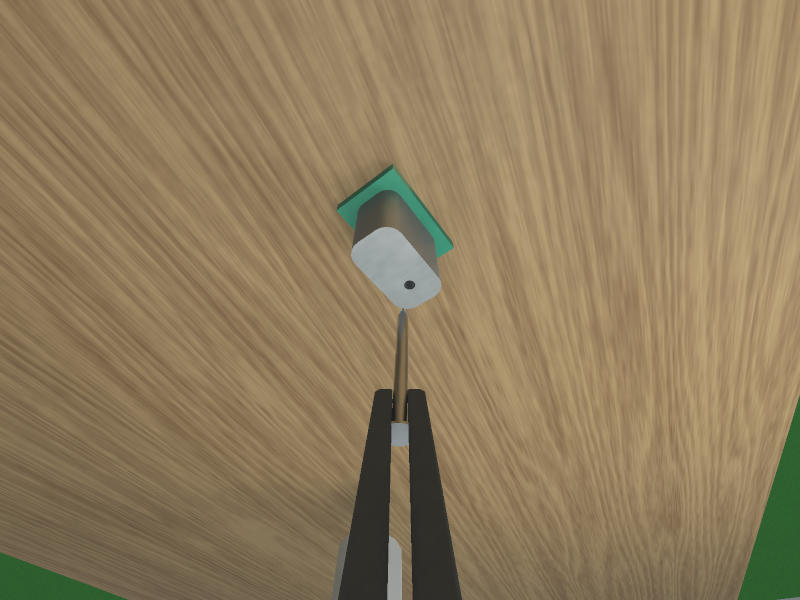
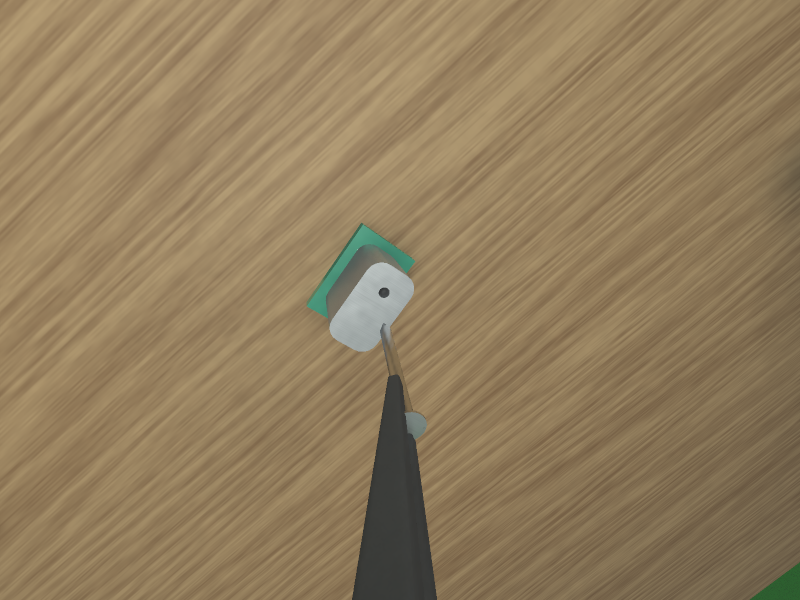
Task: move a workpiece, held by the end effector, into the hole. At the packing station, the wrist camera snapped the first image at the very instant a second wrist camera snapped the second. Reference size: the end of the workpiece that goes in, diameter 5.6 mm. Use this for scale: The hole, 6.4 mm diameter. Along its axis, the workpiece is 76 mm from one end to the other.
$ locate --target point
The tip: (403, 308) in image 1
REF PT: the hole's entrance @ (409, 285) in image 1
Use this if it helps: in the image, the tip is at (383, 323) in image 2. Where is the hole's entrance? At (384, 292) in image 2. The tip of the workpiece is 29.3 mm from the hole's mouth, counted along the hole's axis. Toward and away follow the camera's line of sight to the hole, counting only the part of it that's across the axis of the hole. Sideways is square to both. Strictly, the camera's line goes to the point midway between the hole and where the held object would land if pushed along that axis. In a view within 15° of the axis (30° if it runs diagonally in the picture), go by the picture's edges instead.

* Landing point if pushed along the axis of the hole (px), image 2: (374, 303)
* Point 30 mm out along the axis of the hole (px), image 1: (411, 319)
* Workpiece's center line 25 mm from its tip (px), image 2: (389, 348)
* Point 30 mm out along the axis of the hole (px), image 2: (394, 312)
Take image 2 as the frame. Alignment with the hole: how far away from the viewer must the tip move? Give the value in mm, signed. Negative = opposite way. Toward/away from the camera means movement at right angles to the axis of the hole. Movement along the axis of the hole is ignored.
-3
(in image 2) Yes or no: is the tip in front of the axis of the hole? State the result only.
No
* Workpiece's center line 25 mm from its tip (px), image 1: (402, 339)
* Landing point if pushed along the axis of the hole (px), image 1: (402, 274)
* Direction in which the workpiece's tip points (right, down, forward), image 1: [0.03, -0.55, 0.83]
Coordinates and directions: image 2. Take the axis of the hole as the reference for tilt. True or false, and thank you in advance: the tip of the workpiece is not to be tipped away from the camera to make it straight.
False
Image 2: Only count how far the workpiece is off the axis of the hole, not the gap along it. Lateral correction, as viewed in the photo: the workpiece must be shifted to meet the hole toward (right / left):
Right
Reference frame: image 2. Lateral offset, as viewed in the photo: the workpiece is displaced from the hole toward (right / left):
Left
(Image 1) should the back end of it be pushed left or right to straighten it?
right
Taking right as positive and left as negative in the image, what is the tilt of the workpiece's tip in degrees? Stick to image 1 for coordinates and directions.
2°
